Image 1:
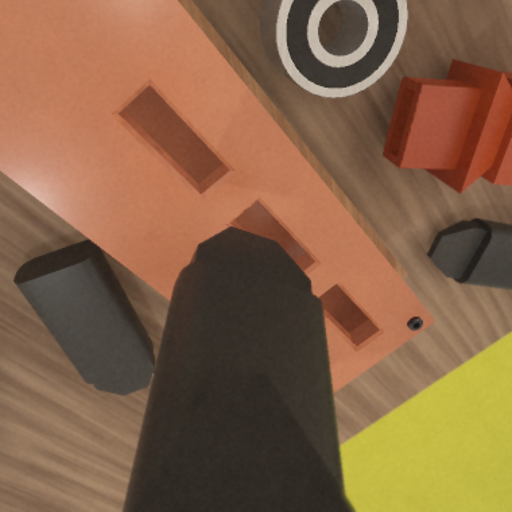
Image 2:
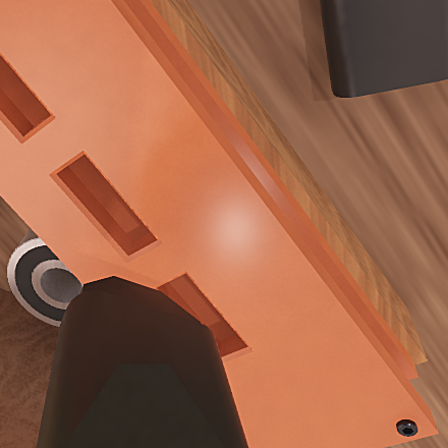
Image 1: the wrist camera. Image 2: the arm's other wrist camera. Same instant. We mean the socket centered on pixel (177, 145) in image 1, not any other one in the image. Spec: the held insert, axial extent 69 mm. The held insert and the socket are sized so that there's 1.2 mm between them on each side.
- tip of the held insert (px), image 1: (251, 238)
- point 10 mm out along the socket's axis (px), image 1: (180, 161)
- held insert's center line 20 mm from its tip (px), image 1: (247, 312)
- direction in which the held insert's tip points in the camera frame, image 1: [0.05, -0.61, 0.79]
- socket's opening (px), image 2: (202, 320)
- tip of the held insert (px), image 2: (135, 289)
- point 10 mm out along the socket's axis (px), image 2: (198, 351)
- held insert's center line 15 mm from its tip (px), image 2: (137, 332)
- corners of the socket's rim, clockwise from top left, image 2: (155, 290), (185, 275), (248, 349), (218, 361)
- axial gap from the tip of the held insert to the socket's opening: 12.6 mm
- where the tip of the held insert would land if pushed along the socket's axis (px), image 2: (146, 253)
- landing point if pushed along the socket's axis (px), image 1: (240, 211)

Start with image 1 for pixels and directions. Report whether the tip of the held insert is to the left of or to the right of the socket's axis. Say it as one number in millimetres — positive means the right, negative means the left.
9.1

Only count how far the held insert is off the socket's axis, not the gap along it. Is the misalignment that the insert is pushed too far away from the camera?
Yes

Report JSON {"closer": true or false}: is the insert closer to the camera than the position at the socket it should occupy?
{"closer": false}

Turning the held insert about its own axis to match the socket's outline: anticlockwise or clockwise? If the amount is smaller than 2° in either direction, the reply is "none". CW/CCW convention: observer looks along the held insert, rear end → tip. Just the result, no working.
clockwise

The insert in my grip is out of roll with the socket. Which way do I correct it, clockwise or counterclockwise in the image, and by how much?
Clockwise, by 30°.

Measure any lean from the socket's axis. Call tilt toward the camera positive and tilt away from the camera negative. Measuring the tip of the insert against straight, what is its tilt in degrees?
+7°

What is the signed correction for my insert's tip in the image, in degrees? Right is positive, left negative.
-16°

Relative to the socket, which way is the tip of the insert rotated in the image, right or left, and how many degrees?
Right, 16 degrees

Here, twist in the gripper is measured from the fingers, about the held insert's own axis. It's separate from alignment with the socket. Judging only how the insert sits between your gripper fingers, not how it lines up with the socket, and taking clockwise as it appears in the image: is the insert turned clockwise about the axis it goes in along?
Yes

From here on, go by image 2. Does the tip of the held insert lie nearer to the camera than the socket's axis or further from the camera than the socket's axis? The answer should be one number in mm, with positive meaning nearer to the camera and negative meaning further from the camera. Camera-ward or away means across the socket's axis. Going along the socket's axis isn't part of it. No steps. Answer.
16.1
